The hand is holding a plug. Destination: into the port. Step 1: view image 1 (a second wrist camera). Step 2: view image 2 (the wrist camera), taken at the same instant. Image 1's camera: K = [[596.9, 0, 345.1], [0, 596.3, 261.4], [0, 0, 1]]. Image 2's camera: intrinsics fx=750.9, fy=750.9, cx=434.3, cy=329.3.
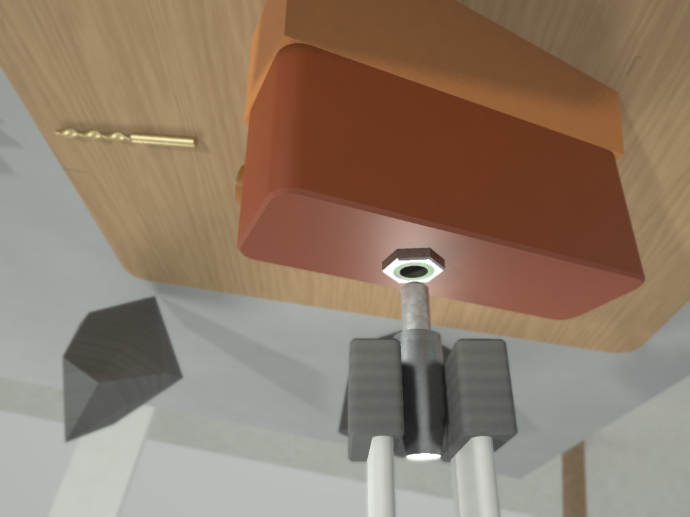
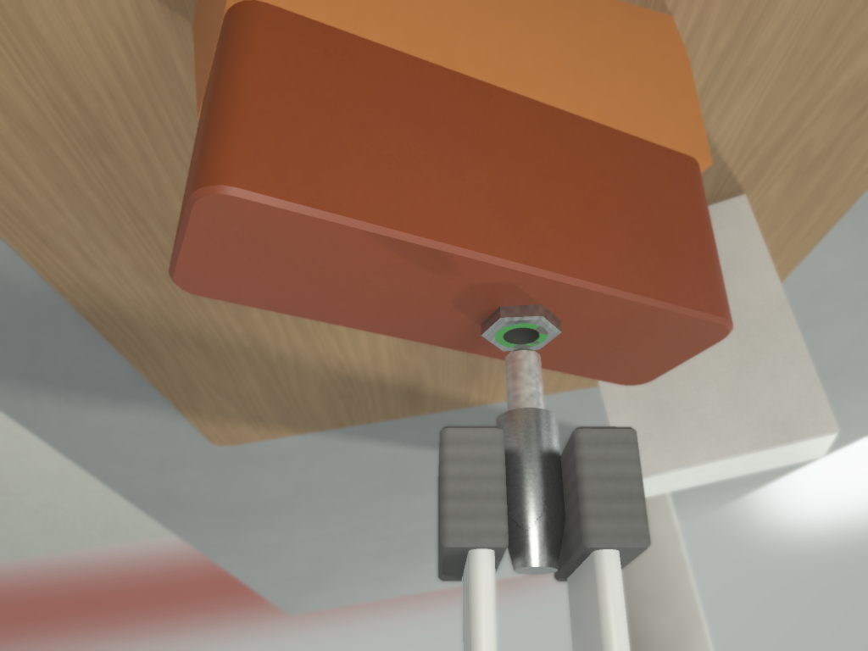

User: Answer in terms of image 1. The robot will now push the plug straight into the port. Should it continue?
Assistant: Yes. It's lined up and straight, so guide it straight in.
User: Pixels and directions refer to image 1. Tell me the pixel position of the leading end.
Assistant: (414, 285)
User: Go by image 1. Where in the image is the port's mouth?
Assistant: (413, 271)
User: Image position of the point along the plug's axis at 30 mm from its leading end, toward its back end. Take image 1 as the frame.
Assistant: (422, 439)
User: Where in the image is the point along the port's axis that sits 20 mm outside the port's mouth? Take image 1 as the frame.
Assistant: (419, 367)
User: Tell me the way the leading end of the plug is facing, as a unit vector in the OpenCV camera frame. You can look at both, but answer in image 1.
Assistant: [0.00, -0.89, 0.46]
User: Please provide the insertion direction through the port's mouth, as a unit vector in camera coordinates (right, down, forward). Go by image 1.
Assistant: [0.00, -0.89, 0.46]
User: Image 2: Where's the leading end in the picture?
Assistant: (522, 353)
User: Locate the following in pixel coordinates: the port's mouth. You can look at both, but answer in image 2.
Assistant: (521, 336)
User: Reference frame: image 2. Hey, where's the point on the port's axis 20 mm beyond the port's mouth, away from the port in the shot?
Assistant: (528, 457)
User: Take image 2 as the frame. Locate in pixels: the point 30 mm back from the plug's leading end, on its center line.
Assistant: (534, 549)
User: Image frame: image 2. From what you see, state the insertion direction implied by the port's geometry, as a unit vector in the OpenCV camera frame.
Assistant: [0.00, -0.88, 0.48]
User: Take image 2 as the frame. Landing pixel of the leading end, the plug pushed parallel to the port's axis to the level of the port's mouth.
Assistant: (521, 336)
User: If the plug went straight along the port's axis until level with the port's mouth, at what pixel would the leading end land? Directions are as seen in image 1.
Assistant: (413, 271)
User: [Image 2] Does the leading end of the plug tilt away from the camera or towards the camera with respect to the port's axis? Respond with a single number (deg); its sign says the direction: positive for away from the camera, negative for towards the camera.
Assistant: 0
